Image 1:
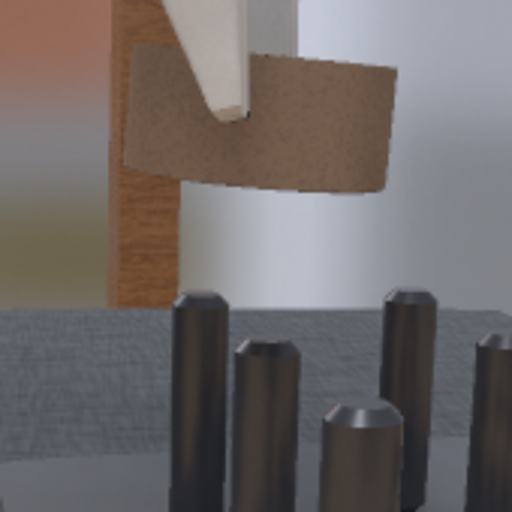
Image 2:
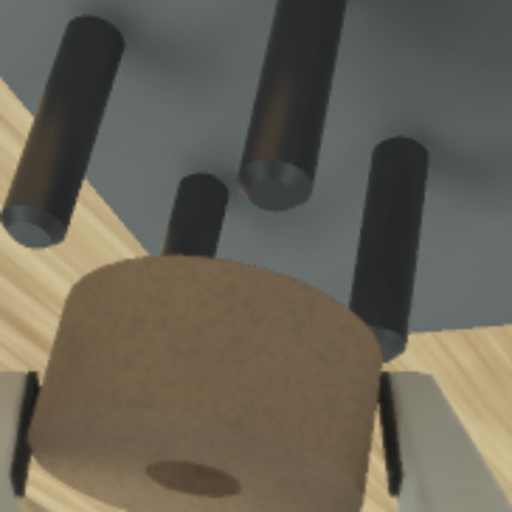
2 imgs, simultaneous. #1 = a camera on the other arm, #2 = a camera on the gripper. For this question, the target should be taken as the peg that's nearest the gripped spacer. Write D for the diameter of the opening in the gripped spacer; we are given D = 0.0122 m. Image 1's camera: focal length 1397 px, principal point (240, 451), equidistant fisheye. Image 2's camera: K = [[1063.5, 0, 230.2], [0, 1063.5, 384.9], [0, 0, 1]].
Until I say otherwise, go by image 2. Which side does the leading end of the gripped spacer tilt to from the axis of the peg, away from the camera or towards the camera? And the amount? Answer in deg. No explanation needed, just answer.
Towards, 3°
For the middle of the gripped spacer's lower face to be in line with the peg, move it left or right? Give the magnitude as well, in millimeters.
Right, 2.6 mm
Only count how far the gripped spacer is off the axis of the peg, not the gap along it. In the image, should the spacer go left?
No
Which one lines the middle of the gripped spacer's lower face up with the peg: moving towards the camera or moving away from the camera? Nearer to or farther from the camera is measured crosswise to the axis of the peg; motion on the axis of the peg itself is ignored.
Away
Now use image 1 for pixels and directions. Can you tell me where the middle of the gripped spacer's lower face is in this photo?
(254, 175)
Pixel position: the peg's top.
(268, 338)
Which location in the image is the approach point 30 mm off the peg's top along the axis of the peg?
(273, 158)
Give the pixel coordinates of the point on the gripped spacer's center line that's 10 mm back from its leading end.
(259, 114)
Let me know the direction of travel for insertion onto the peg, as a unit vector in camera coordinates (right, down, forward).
[-0.03, 0.96, 0.28]
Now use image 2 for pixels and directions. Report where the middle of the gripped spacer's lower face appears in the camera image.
(222, 341)
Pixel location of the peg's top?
(272, 196)
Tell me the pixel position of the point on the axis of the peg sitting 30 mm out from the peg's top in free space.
(236, 372)
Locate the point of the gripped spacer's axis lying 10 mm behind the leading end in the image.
(208, 409)
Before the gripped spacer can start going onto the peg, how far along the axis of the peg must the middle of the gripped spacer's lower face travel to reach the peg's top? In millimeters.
27.1 mm
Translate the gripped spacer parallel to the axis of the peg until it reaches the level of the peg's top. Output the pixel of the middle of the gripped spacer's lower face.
(256, 181)
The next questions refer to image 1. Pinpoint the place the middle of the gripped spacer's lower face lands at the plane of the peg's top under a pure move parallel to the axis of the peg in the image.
(249, 340)
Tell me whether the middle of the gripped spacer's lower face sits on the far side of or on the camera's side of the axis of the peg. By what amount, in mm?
Camera's side, 1.9 mm
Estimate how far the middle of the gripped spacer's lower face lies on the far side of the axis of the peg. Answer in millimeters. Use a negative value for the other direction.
-1.9
